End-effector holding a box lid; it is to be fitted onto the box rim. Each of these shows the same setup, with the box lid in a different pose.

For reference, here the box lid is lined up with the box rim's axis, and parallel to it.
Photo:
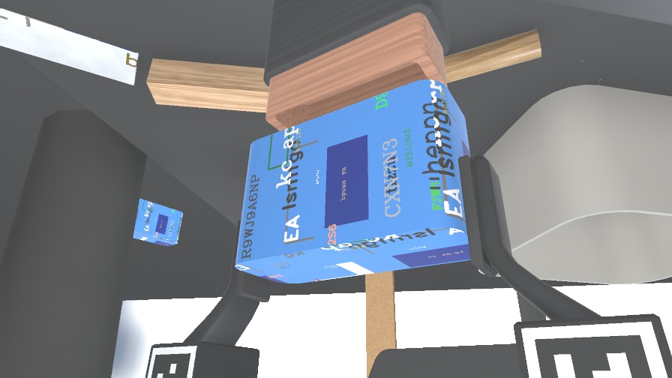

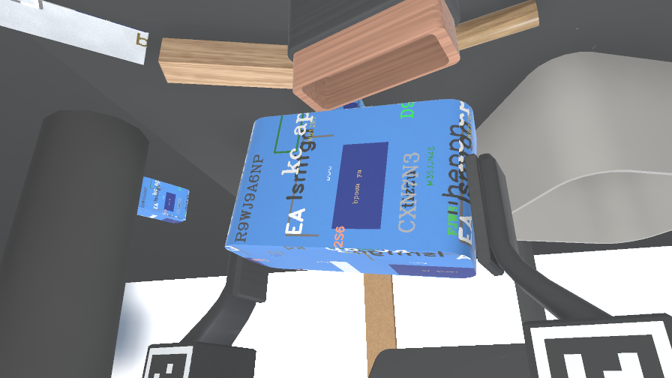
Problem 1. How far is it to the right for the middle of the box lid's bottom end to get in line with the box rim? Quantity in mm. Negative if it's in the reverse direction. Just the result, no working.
4
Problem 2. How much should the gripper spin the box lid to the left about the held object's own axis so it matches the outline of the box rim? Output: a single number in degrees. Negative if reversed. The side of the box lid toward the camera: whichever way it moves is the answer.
12
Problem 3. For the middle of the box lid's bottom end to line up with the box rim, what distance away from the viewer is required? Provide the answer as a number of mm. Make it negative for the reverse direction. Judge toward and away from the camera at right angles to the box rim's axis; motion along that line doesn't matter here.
8
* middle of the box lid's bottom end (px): (361, 133)
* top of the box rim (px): (372, 76)

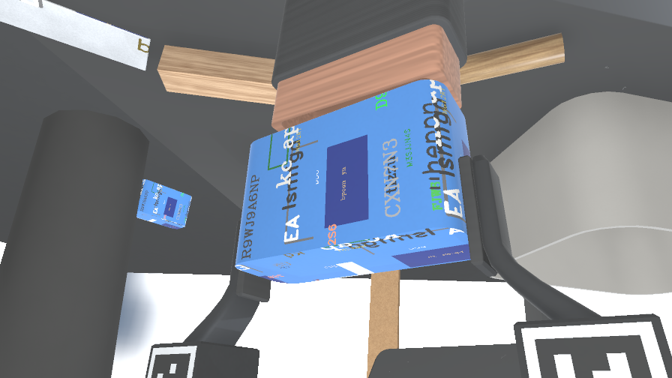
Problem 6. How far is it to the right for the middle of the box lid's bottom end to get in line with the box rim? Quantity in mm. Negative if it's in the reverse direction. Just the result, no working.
2
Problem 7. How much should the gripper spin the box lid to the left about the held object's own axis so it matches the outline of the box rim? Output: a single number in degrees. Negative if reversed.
0
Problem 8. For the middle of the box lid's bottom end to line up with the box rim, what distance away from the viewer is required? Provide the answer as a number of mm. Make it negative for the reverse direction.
-2
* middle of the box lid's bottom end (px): (351, 135)
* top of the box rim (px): (360, 116)

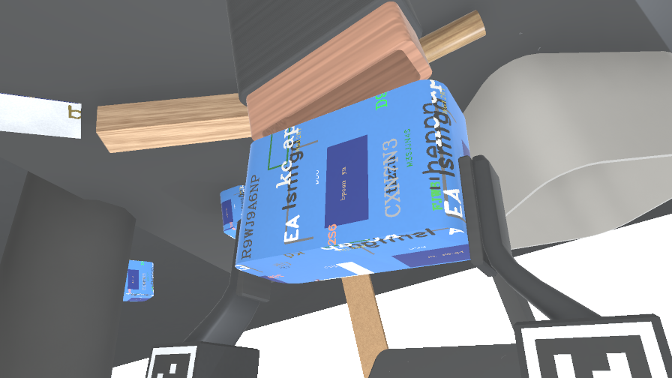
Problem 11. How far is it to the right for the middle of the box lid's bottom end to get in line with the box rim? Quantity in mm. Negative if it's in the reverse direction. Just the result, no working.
-1
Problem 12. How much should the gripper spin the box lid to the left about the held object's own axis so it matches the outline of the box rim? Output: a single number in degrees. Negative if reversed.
0
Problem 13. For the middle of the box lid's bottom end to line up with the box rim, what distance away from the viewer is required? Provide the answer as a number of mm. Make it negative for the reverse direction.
-3
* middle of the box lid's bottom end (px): (351, 135)
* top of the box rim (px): (338, 106)
